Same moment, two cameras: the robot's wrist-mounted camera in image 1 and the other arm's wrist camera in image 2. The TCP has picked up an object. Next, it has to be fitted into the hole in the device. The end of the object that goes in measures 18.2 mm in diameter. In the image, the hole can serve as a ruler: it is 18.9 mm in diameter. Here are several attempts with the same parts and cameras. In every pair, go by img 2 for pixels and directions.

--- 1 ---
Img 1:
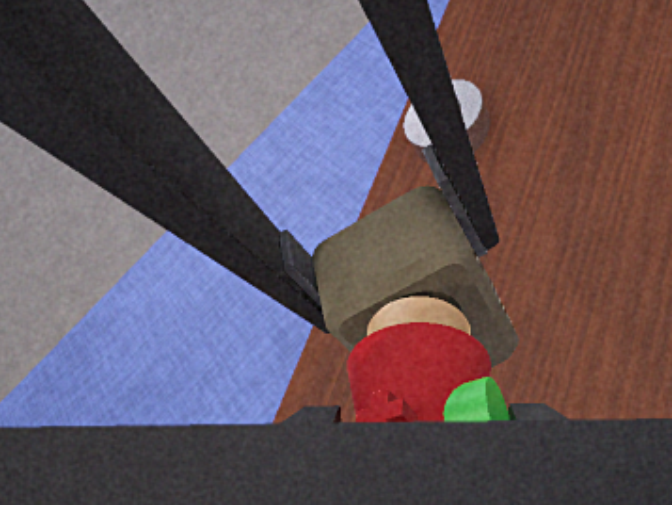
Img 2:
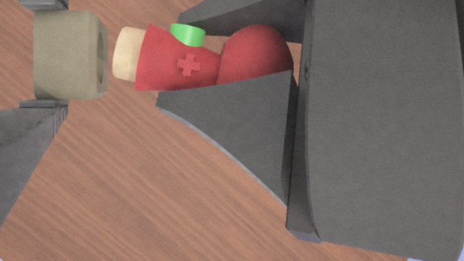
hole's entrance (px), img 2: (100, 58)
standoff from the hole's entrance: 7.6 mm

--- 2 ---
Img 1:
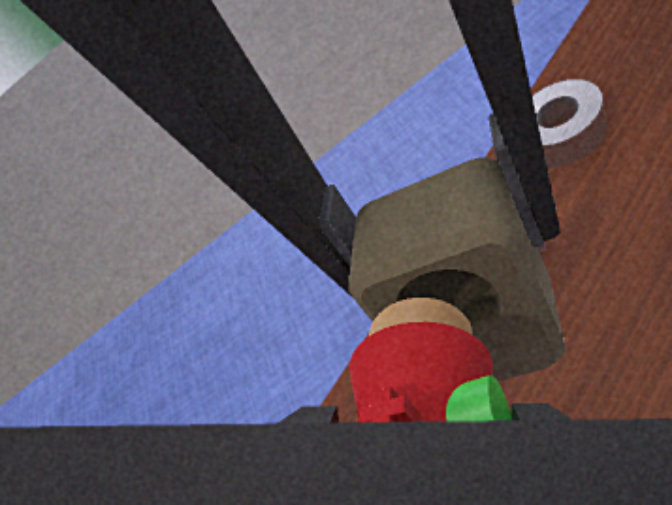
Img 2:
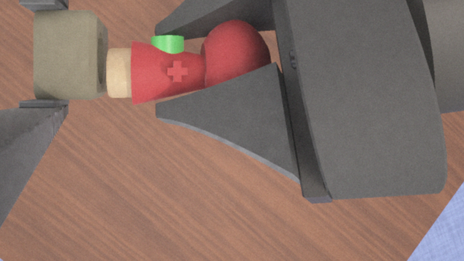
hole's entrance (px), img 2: (100, 58)
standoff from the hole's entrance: 3.2 mm

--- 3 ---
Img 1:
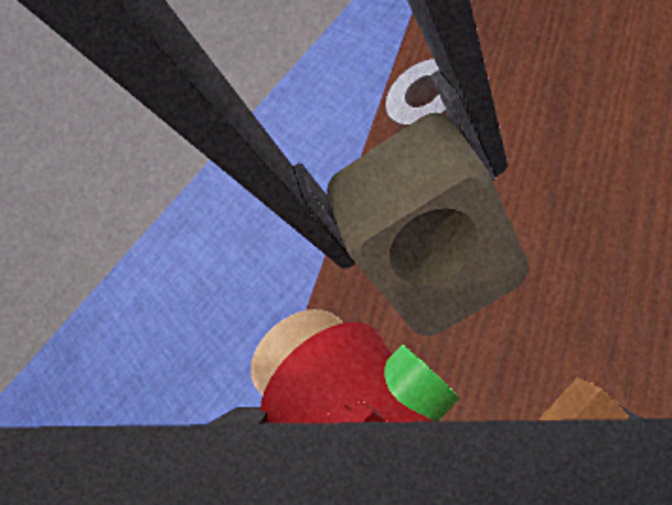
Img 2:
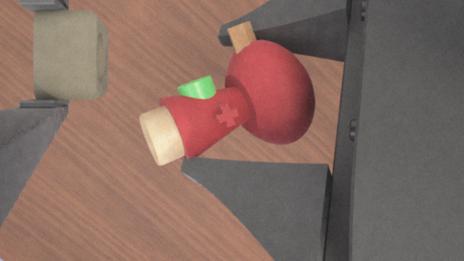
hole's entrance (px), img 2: (100, 58)
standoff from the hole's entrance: 17.8 mm

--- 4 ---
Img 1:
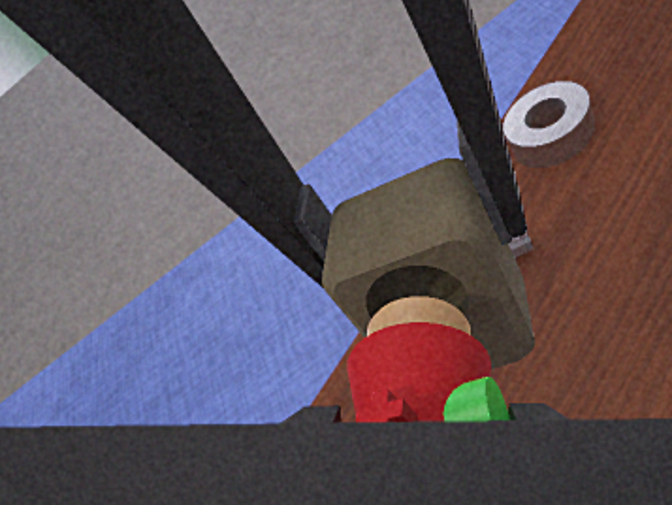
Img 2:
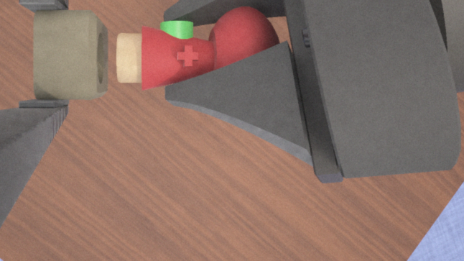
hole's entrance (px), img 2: (100, 58)
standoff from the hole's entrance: 6.5 mm
